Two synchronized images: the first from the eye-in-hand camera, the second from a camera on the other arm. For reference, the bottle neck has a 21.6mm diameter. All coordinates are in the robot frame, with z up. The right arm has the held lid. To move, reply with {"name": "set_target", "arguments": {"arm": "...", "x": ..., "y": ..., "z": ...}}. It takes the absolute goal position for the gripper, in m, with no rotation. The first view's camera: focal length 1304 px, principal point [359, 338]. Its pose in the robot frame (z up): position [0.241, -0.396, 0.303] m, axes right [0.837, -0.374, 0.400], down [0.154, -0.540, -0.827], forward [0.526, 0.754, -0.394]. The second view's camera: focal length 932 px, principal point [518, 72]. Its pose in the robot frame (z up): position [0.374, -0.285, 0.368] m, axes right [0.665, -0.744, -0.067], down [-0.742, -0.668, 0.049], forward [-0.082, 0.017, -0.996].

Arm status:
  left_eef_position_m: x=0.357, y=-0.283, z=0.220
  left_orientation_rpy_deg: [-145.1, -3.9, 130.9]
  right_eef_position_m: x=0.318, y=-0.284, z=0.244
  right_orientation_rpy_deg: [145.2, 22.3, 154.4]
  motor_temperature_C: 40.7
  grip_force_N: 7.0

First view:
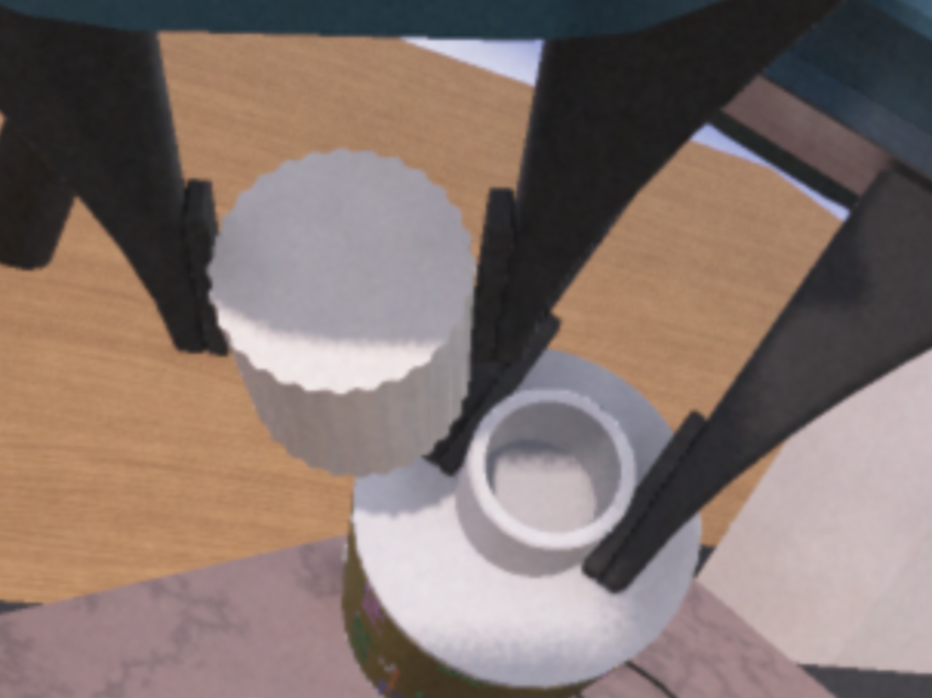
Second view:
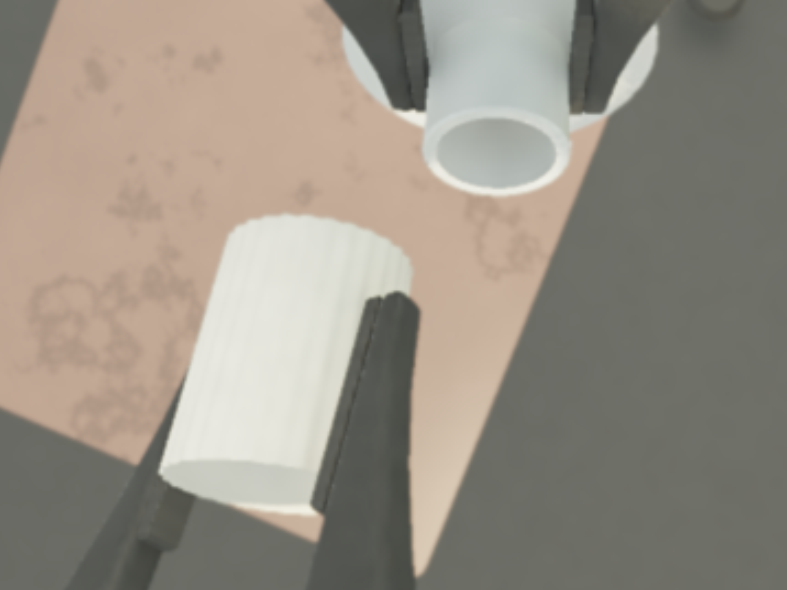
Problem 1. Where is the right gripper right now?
x=0.318, y=-0.284, z=0.244

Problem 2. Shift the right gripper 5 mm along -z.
{"name": "set_target", "arguments": {"arm": "right", "x": 0.318, "y": -0.284, "z": 0.239}}

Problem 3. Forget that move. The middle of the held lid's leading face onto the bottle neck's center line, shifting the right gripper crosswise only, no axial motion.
{"name": "set_target", "arguments": {"arm": "right", "x": 0.339, "y": -0.299, "z": 0.249}}
